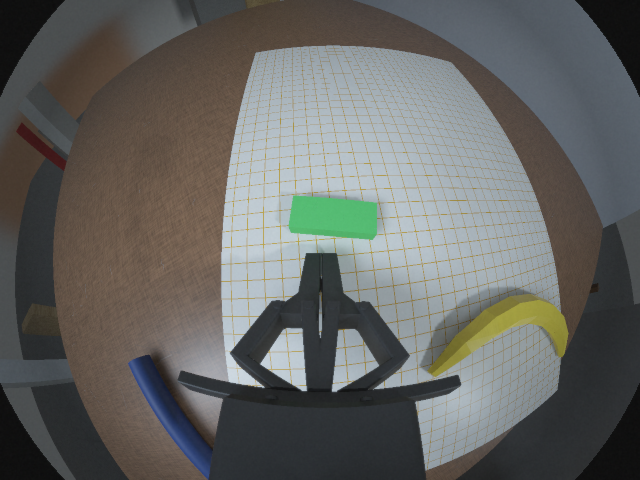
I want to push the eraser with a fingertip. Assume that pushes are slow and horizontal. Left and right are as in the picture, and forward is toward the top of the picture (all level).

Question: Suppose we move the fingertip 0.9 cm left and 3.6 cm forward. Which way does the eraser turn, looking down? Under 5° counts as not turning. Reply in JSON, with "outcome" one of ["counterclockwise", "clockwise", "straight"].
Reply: {"outcome": "clockwise"}

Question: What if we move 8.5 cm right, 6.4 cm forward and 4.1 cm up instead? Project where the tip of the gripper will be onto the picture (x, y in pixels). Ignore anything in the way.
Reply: [447, 151]

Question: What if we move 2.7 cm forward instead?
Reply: [321, 222]

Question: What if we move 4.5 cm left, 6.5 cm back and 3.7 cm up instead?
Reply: [230, 371]

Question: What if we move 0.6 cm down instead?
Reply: [321, 263]
